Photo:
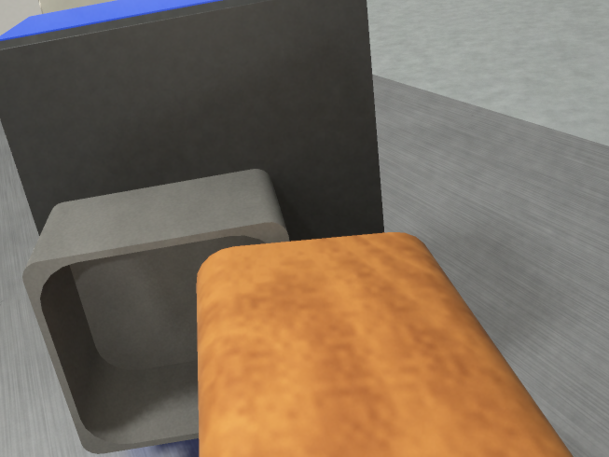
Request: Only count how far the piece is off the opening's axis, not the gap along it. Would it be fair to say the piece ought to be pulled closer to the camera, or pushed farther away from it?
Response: pushed
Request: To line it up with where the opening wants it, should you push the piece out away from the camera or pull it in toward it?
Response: Push out
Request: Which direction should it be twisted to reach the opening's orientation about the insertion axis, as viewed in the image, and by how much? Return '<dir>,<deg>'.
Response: counterclockwise,5
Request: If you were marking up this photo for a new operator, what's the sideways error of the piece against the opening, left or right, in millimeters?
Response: Right, 36.2 mm
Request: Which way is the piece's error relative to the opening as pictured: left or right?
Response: Right
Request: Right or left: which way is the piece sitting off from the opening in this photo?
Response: right
